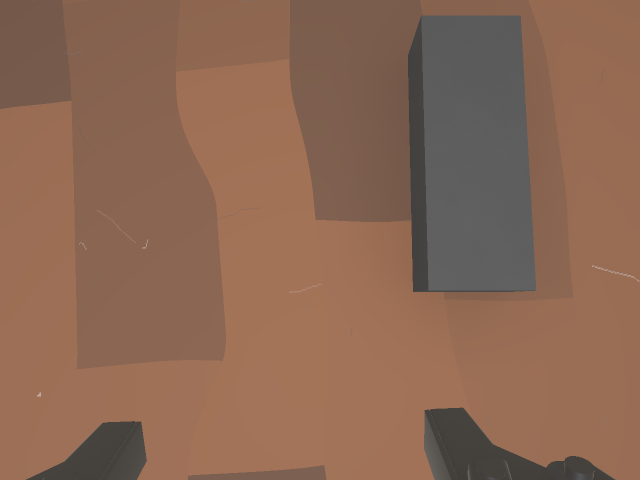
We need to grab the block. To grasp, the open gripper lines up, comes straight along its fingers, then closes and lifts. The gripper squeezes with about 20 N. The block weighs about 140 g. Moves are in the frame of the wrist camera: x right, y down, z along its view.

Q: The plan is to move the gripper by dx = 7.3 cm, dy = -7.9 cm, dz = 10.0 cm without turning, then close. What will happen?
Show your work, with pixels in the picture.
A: Open fingertips: (395, 163) and (538, 156)
Their height above the table: 1.5 cm
Way in: clear.
The fingers overlap it by 2.1 cm from their tips.
Width at the pads: 4.1 cm
Once gripped, the pads press on it head-on.
Weight: about 140 g
Center of mass: (464, 159)
The pads can hold that.
Answer: It's held firmly, and lifts cleanly.

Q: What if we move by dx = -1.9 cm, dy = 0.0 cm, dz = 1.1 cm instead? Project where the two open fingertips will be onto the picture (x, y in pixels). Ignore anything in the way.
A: (86, 421) and (337, 411)
